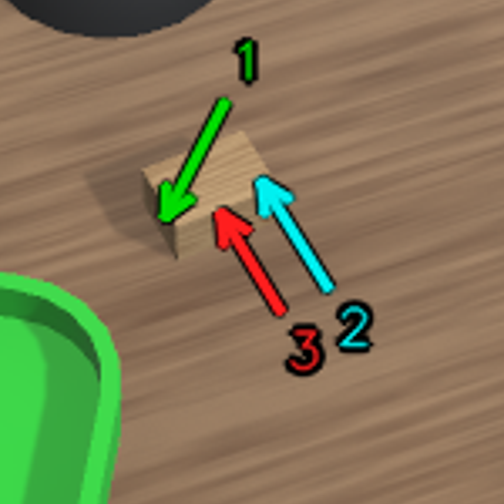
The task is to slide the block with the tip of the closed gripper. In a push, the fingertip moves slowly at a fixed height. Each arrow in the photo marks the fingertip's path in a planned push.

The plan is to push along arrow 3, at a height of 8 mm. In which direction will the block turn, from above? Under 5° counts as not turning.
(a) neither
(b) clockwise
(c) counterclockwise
a
